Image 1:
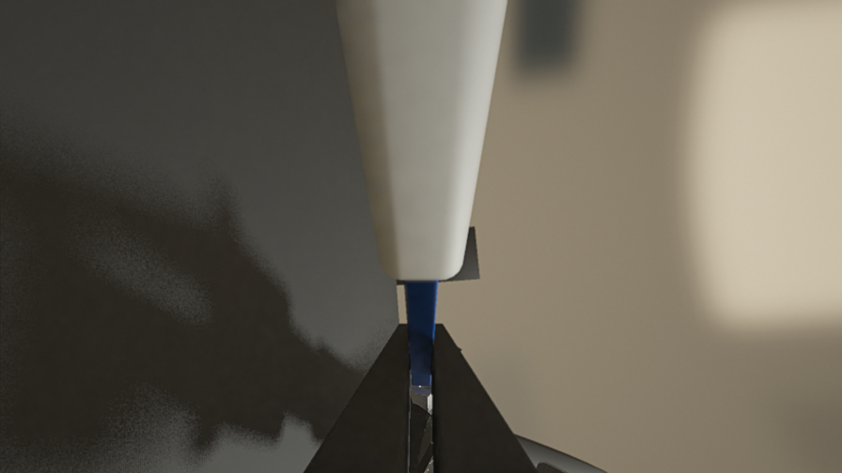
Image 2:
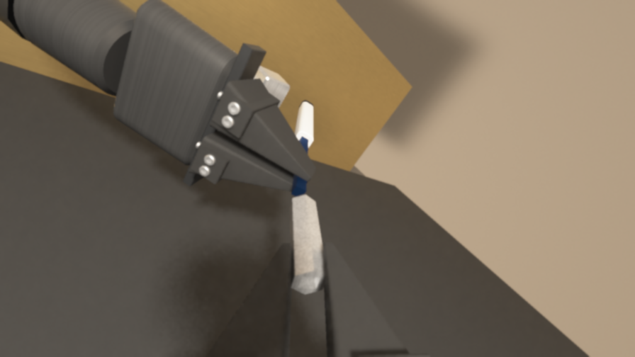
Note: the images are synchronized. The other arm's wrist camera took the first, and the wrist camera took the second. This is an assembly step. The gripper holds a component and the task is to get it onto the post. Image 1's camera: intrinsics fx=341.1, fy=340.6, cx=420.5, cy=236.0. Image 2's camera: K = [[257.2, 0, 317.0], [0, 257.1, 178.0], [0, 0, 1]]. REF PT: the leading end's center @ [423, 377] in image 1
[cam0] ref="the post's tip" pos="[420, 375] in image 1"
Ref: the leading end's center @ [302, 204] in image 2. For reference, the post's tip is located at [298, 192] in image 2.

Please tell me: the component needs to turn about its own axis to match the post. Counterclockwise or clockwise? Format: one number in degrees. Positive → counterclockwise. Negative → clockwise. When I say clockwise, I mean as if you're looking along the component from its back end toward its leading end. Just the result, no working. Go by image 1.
-18
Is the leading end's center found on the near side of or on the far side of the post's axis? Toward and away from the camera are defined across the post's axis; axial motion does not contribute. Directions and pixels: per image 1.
far side
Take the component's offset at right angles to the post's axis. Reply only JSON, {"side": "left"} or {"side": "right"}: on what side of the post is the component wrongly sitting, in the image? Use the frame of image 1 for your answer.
{"side": "right"}
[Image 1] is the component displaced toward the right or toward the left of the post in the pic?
toward the right
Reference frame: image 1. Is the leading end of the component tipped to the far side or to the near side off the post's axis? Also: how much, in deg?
near side, 5 degrees
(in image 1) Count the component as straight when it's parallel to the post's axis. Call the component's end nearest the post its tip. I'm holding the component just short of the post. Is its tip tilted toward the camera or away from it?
Toward the camera.
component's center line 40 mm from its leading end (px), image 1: [424, 394]
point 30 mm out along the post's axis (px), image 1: [420, 397]
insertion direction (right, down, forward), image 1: [0.00, -0.62, -0.78]
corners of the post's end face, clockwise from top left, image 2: [296, 185], [306, 191], [300, 199], [290, 194]
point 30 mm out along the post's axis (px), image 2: [295, 229]
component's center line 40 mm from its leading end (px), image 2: [308, 269]
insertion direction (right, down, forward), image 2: [-0.01, -0.51, 0.86]
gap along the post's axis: 10.5 mm
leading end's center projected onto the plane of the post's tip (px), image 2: [303, 193]
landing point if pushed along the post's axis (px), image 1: [423, 368]
